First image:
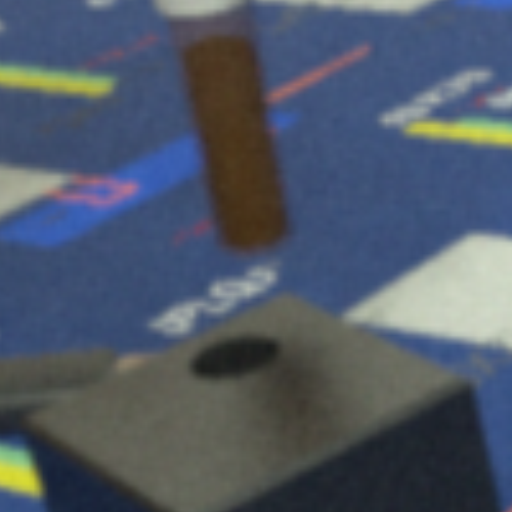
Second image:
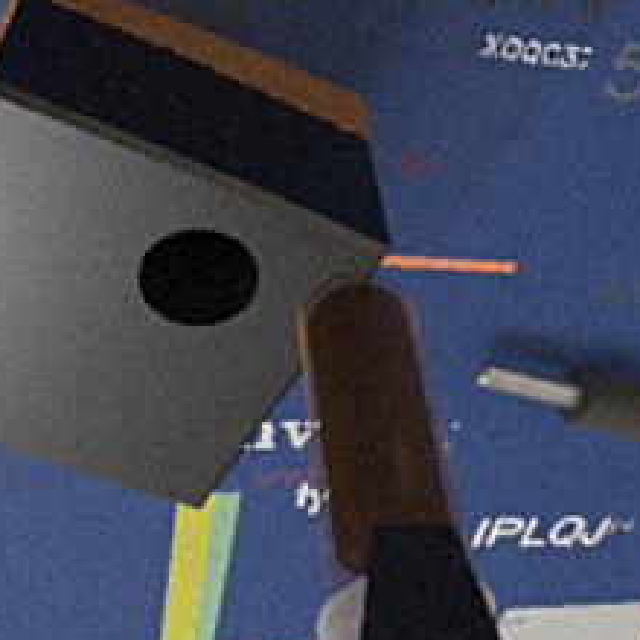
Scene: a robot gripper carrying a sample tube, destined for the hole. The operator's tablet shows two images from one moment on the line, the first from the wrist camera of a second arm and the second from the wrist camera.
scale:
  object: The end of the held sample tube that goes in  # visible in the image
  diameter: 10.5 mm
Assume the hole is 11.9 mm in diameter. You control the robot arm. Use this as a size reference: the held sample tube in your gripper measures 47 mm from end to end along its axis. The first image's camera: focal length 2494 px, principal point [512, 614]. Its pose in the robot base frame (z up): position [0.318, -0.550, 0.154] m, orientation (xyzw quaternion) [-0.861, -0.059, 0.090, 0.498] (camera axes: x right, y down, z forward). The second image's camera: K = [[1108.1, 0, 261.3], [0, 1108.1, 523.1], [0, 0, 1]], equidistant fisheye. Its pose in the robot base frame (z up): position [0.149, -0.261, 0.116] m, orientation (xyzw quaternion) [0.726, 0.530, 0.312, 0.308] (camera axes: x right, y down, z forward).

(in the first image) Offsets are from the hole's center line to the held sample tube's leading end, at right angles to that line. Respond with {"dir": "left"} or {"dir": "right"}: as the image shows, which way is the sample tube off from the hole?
{"dir": "right"}
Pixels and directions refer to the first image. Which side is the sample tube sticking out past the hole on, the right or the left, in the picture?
right
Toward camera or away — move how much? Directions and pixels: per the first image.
12.9 mm toward the camera.
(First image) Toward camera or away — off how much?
12.9 mm away from the camera.
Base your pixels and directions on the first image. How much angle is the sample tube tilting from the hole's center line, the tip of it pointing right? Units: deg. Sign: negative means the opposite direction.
-3
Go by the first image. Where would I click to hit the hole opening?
[235, 357]
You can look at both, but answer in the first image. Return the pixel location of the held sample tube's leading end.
[256, 241]
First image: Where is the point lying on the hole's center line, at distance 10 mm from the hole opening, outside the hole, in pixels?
[215, 286]
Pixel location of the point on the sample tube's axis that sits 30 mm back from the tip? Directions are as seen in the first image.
[211, 19]
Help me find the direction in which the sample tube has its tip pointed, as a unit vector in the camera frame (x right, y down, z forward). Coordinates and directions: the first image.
[0.13, 0.83, 0.54]
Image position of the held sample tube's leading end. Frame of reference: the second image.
[355, 312]
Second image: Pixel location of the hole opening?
[198, 279]
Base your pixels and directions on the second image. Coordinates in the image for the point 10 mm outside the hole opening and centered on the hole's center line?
[197, 344]
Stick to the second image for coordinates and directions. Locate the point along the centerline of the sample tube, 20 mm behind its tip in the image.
[384, 480]
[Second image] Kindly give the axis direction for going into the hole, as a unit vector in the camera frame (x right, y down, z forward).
[-0.03, -0.75, 0.66]
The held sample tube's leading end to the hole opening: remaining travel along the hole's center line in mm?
9.0 mm
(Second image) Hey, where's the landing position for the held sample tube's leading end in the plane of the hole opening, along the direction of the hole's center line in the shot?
[346, 255]
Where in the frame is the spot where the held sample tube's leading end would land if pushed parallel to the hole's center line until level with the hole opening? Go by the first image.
[272, 303]
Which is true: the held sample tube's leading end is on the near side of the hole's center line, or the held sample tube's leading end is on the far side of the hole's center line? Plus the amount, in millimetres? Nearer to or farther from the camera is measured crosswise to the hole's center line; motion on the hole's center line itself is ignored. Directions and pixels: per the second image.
near side, 1.6 mm
